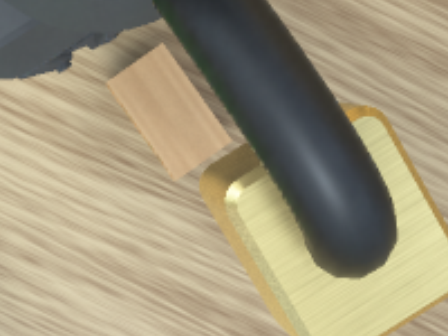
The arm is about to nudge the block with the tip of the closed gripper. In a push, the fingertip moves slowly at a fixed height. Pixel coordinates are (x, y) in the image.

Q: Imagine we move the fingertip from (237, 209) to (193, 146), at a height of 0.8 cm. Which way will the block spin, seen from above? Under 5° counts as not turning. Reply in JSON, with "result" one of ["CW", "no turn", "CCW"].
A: {"result": "no turn"}
